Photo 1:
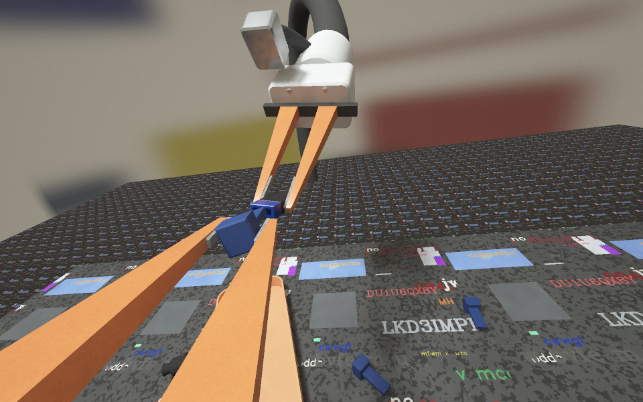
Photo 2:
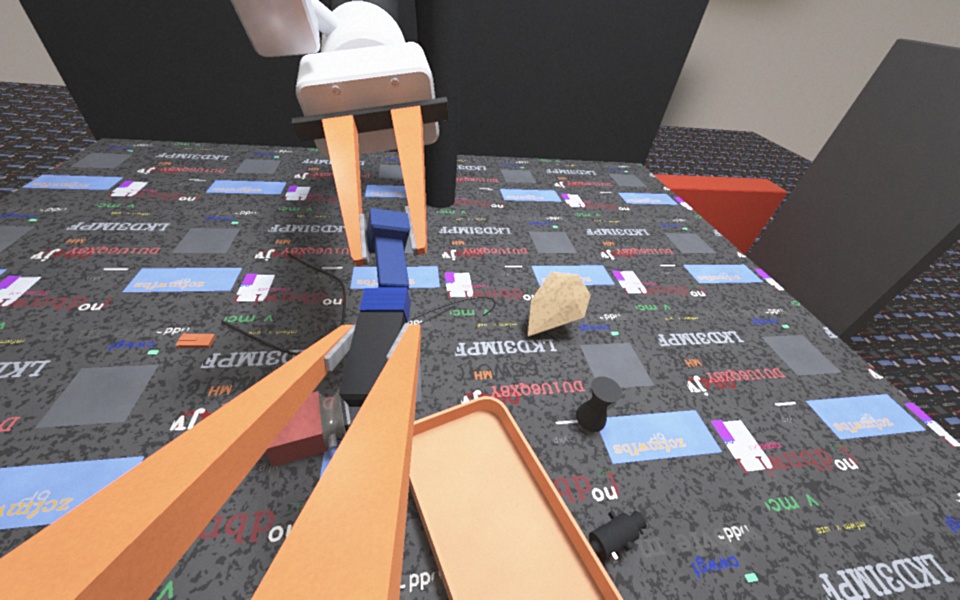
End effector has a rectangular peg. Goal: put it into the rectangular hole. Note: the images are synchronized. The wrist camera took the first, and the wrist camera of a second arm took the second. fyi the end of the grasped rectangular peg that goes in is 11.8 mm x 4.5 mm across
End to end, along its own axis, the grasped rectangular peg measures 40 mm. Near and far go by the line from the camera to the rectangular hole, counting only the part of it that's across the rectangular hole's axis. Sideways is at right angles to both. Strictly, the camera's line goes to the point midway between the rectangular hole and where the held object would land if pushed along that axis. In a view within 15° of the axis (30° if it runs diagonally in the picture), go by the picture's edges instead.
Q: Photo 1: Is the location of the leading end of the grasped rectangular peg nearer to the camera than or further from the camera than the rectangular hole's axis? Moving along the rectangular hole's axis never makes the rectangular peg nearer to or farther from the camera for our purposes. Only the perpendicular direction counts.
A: Further

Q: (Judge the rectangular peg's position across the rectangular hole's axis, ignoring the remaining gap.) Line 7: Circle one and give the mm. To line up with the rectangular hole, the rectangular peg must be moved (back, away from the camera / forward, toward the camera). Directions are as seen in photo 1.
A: Forward, toward the camera, 1 mm

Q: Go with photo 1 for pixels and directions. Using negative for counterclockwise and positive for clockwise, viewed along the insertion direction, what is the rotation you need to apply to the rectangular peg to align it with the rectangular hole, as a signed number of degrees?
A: +22°

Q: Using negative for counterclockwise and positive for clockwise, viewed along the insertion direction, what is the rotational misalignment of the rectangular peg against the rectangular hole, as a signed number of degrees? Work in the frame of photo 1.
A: -22°

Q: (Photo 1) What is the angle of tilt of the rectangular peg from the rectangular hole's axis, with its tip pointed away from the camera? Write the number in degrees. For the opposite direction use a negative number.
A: +11

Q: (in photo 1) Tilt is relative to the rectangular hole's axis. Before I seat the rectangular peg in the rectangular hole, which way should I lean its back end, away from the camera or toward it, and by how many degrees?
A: Away from the camera, by 11 degrees.

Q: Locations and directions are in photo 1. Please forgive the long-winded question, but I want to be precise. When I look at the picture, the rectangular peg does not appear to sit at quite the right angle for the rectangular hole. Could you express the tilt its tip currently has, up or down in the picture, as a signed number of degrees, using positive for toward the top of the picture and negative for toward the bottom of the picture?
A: +9°

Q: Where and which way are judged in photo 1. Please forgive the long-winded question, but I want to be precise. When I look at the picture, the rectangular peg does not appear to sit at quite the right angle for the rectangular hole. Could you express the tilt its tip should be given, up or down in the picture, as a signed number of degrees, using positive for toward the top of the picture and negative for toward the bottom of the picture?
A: -9°

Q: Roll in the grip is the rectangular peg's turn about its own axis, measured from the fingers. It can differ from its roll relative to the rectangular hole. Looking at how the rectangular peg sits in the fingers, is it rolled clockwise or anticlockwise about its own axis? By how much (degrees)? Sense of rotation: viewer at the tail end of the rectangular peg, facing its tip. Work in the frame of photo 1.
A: 22 degrees anticlockwise

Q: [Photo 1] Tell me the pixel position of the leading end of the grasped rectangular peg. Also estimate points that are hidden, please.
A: (257, 212)

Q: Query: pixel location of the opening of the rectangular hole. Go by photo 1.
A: (262, 212)

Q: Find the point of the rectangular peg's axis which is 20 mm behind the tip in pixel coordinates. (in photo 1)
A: (248, 224)

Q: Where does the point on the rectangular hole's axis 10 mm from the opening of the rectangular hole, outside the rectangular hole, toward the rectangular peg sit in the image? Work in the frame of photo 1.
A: (254, 216)

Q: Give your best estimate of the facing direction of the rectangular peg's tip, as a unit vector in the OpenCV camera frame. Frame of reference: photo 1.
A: [-0.01, -0.27, 0.96]

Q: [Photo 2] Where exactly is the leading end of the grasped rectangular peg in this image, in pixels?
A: (394, 288)

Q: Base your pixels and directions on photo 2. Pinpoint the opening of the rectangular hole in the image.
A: (388, 294)

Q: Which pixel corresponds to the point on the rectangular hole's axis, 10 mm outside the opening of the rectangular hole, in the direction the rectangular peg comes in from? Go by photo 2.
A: (392, 274)

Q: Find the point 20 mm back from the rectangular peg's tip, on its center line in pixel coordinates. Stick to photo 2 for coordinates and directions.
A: (389, 253)

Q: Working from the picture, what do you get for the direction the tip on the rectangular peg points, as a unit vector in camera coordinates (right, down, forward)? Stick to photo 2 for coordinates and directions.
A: [0.23, 0.76, -0.60]

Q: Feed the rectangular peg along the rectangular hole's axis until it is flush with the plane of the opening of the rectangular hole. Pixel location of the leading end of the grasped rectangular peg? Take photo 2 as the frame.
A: (393, 293)

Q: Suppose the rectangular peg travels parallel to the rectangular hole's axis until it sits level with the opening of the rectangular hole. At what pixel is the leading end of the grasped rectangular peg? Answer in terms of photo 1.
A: (259, 211)

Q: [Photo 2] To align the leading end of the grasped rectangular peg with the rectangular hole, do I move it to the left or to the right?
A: Left
